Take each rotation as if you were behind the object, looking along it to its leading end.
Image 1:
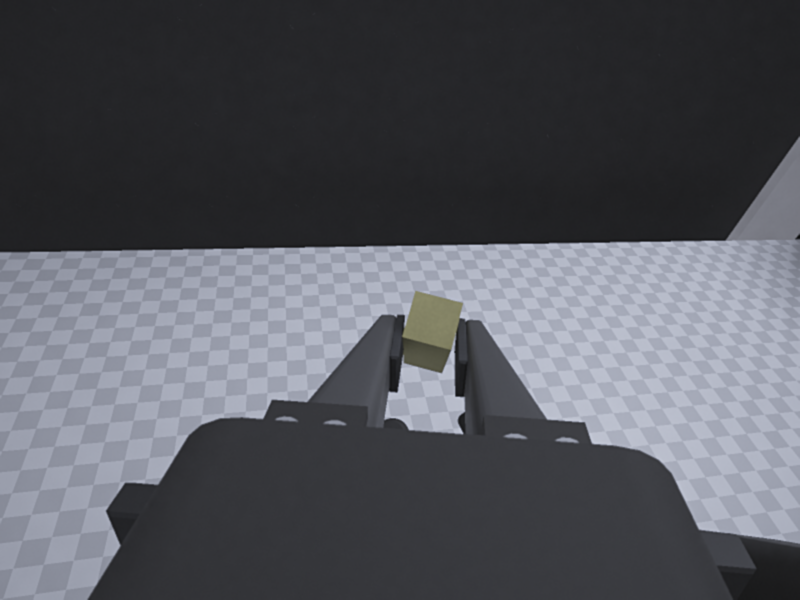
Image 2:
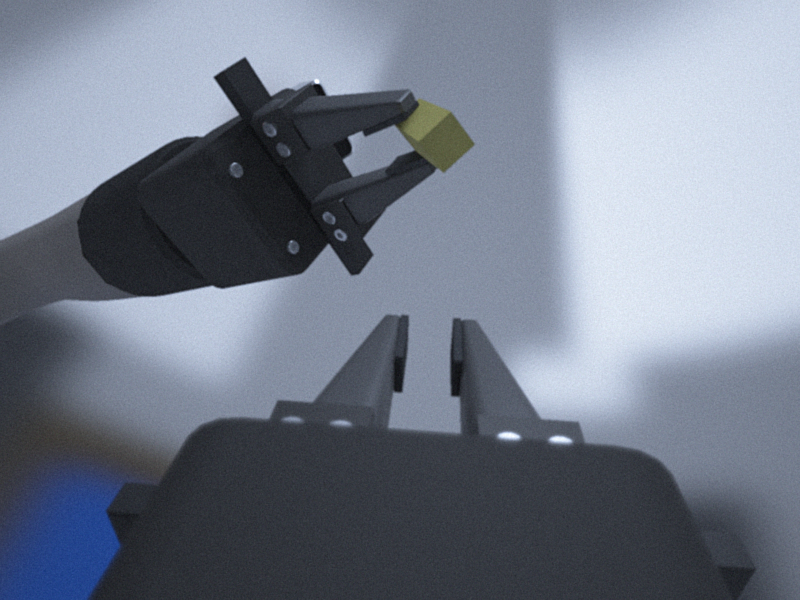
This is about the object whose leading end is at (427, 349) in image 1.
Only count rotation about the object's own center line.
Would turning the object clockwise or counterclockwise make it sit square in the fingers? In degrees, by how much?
11° counterclockwise
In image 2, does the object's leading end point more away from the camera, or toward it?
toward
